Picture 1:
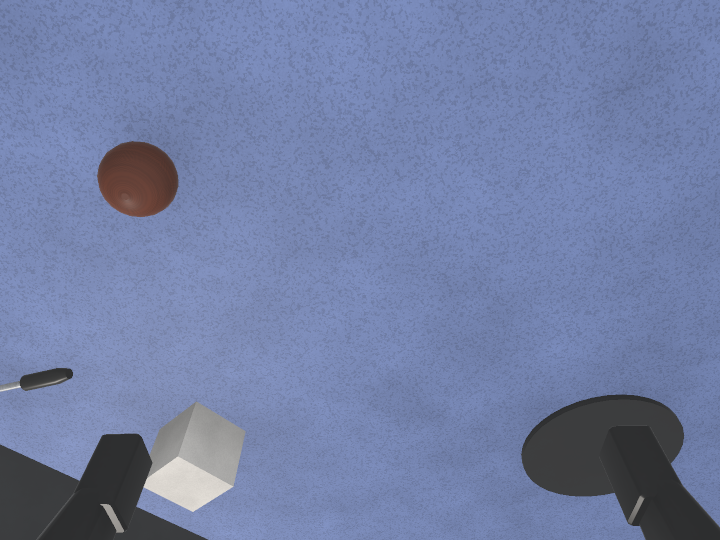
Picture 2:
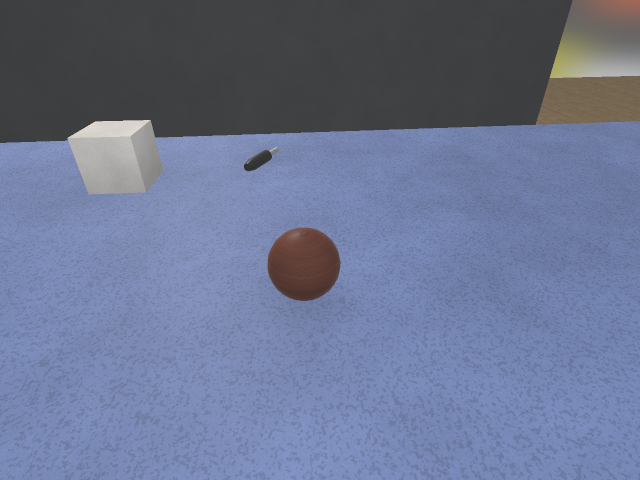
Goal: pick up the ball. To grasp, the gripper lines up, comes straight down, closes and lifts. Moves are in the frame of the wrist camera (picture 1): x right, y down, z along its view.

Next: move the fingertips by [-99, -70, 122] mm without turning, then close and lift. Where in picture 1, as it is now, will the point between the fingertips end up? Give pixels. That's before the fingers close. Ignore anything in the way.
[140, 191]

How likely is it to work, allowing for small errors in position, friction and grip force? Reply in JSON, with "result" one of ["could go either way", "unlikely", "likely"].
{"result": "likely"}
